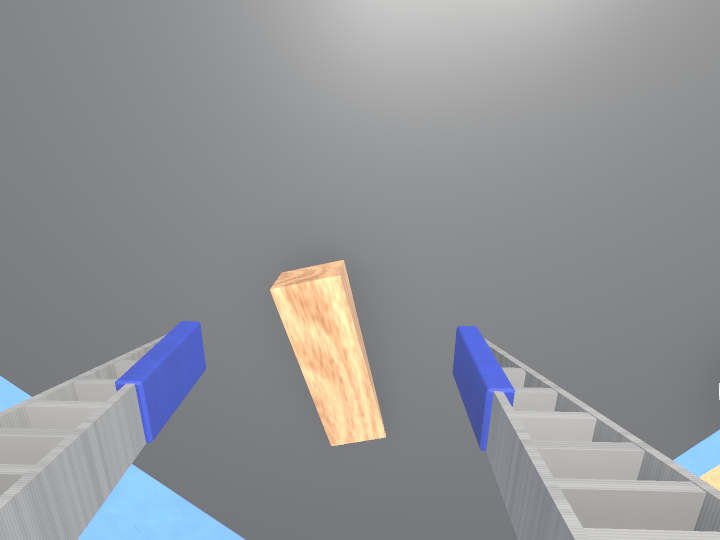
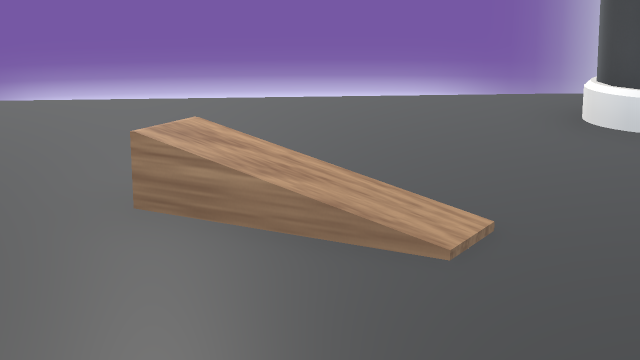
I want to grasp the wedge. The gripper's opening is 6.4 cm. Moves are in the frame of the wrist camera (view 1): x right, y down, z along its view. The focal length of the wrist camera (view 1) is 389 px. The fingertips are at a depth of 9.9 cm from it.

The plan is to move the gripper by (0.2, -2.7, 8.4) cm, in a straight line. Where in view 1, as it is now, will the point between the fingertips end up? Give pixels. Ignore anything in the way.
(347, 256)

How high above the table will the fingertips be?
2.5 cm

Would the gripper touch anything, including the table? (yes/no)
no

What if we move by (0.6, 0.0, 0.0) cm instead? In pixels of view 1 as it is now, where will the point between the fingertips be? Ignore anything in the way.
(353, 348)

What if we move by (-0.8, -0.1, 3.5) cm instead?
(313, 323)
